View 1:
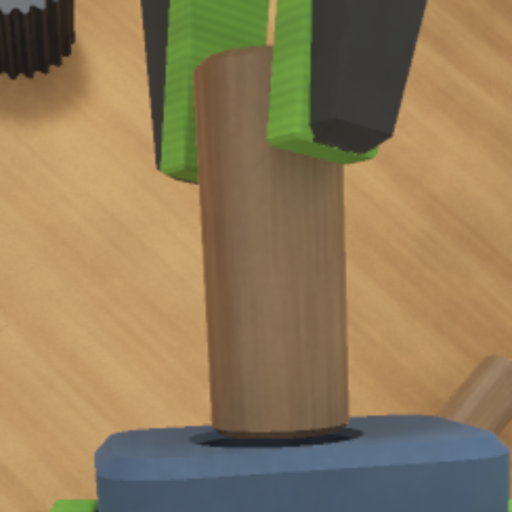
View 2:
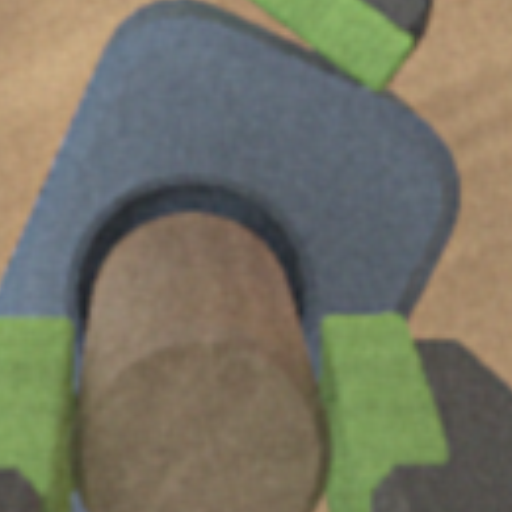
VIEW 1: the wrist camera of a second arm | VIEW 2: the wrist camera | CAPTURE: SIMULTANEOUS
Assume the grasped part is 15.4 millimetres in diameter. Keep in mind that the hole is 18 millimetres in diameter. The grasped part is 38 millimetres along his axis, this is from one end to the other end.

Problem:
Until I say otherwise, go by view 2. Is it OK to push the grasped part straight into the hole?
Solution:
Yes. It's lined up and straight, so guide it straight in.
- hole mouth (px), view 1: [275, 435]
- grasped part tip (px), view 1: [280, 430]
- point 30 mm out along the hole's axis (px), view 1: [265, 150]
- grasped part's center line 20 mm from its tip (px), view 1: [273, 244]
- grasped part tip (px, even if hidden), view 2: [191, 308]
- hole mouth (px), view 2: [191, 298]
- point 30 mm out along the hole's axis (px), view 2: [198, 405]
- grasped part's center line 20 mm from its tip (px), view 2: [195, 375]
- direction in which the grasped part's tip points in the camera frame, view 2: [0.01, -0.25, 0.97]
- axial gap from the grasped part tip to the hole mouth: 0 mm
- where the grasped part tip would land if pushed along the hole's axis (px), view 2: [190, 307]
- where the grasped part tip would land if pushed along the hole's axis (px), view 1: [281, 435]
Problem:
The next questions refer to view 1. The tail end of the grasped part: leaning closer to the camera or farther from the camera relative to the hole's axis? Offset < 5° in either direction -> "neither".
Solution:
neither
